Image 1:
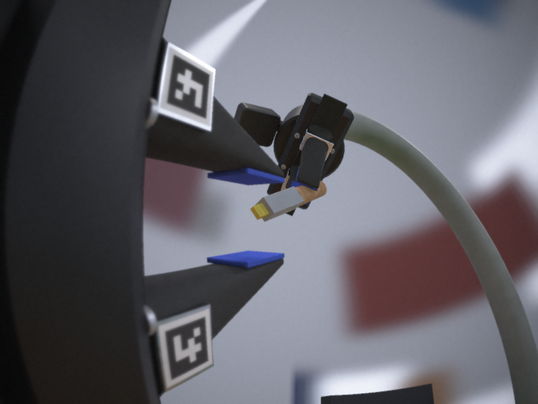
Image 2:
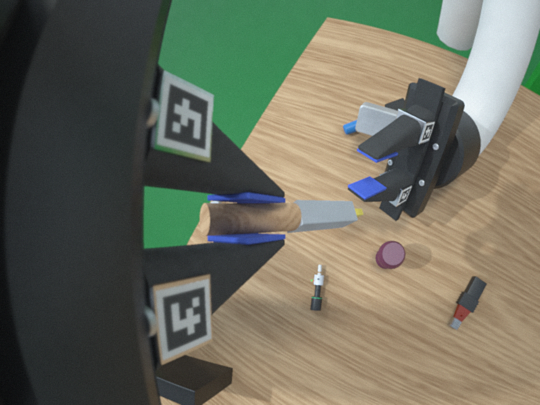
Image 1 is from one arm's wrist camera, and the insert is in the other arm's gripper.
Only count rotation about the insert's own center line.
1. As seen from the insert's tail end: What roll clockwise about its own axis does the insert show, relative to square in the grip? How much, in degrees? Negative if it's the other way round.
-19

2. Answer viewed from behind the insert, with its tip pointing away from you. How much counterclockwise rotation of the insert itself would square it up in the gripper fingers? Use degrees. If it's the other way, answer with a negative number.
-19
